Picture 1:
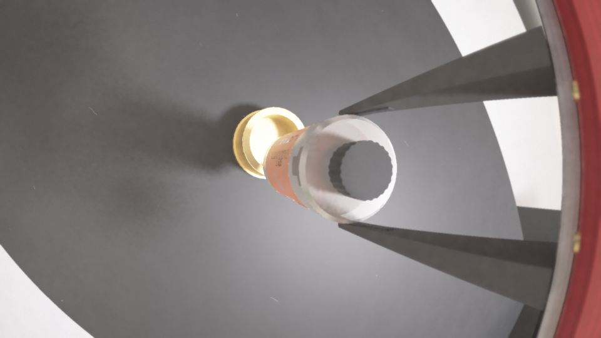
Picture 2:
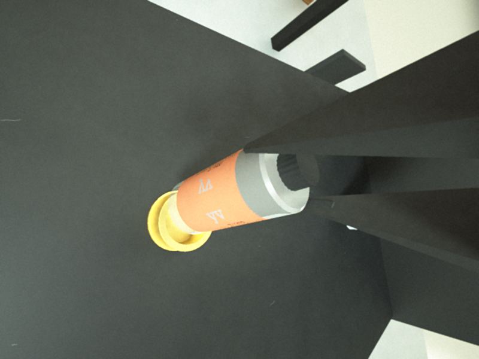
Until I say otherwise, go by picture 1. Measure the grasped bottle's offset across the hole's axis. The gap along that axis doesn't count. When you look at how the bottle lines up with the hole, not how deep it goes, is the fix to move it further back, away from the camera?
Yes

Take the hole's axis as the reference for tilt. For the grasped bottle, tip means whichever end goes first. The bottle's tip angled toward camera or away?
away

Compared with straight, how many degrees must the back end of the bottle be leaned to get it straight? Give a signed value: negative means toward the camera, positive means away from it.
+11°

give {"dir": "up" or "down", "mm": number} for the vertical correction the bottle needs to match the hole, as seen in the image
{"dir": "up", "mm": 20}
